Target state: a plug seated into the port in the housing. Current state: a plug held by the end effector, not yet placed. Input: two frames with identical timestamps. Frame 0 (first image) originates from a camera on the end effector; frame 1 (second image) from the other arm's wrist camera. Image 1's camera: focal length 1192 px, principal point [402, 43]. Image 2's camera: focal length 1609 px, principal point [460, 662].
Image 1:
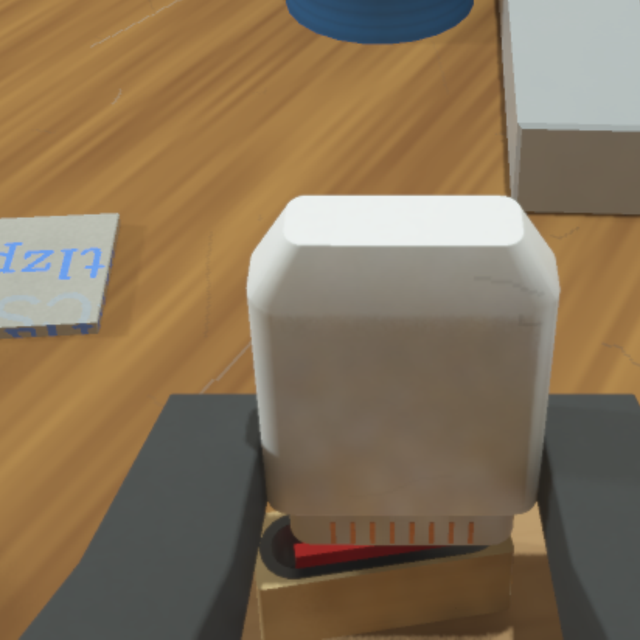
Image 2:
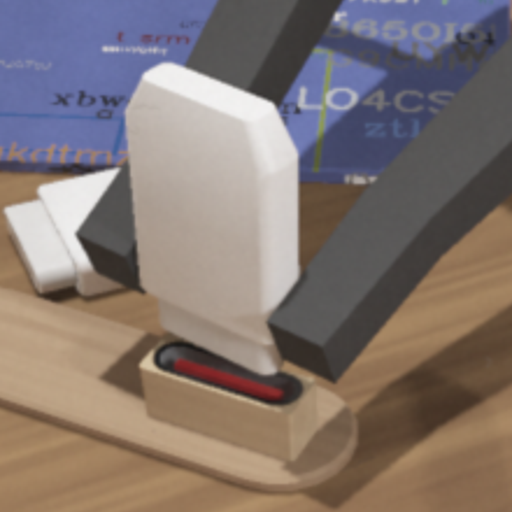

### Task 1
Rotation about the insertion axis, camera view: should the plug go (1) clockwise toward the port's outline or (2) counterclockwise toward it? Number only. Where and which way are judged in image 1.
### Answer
2
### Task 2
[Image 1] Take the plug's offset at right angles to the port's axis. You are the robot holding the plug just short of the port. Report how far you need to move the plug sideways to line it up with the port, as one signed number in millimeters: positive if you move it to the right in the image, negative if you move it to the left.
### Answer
-2.1 mm
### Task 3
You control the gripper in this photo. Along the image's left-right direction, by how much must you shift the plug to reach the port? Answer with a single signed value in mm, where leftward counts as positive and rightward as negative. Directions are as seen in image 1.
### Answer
+2.1 mm
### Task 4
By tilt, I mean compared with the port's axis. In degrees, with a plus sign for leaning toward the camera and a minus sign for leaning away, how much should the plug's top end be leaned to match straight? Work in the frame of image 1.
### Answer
-4°
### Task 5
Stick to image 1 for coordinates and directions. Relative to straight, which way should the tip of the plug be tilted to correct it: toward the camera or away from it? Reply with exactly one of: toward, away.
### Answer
toward
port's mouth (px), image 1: [381, 533]
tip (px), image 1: [401, 523]
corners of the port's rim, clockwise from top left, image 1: [270, 526], [481, 496], [493, 539], [275, 572]
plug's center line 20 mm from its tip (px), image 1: [402, 391]
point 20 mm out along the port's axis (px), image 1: [379, 394]
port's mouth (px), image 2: [227, 373]
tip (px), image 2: [221, 344]
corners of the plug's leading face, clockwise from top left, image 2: [154, 325], [175, 310], [289, 363], [268, 379]
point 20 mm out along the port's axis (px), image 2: [216, 265]
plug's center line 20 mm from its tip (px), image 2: [215, 229]
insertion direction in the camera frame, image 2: [-0.03, 0.64, 0.77]
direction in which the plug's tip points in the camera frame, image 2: [-0.07, 0.68, 0.73]
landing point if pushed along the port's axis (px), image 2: [223, 362]
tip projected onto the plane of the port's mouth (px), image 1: [401, 546]
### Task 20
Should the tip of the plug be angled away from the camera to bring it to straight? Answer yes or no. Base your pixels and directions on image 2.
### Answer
yes
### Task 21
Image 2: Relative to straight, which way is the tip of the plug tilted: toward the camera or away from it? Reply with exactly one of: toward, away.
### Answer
toward
